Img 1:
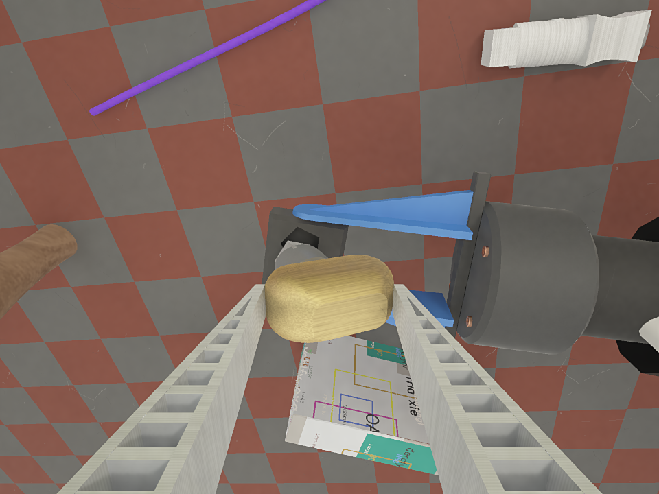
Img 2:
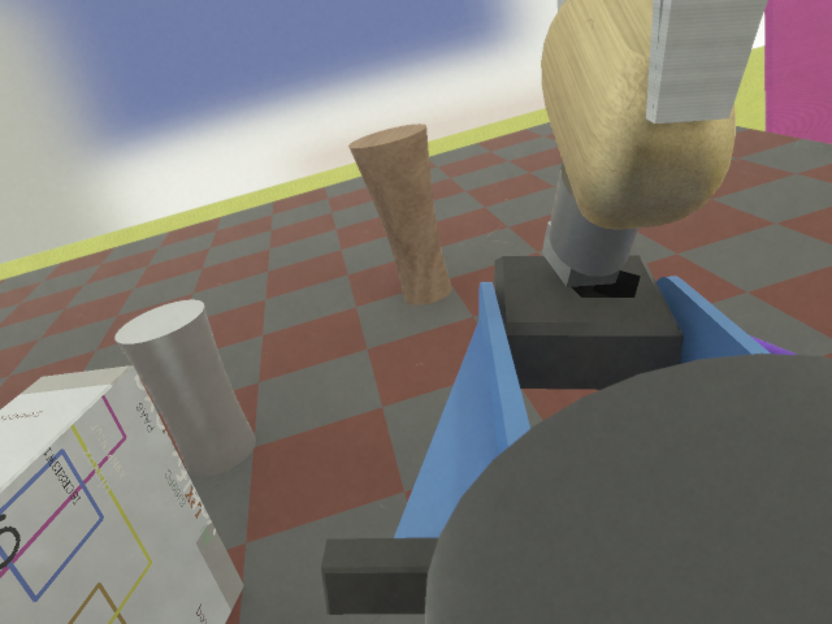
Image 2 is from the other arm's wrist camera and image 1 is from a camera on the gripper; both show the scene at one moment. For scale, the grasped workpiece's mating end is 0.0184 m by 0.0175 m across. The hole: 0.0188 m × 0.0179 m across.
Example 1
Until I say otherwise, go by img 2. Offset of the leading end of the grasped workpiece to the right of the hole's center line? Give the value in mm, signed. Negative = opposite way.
-5.0
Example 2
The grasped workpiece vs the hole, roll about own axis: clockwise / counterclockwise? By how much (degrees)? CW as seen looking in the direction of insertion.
Counterclockwise, 9 degrees
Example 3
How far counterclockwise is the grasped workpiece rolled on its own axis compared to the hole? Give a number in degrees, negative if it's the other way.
9
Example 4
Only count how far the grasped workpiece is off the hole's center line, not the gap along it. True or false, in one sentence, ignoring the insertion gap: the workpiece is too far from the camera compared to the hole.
True, it is too far from the camera.
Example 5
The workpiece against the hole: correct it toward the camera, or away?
toward the camera
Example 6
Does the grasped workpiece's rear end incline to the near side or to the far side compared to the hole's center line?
Near side
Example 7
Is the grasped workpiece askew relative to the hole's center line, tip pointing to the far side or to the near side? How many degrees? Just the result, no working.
Far side, 22 degrees
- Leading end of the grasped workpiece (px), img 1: (293, 257)
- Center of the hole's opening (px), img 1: (301, 246)
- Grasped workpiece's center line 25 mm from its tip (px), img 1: (313, 277)
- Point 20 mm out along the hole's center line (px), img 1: (297, 261)
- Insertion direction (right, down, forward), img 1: [0.00, -0.33, 0.95]
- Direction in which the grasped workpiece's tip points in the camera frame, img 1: [-0.40, -0.30, 0.87]
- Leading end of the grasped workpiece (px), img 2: (582, 261)
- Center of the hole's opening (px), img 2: (602, 281)
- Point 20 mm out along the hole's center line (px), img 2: (610, 200)
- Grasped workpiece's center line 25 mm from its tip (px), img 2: (604, 180)
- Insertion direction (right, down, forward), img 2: [0.05, 0.87, 0.49]
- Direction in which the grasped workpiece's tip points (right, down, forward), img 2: [0.02, 0.60, 0.80]
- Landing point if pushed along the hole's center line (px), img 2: (580, 277)
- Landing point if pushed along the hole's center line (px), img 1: (294, 254)
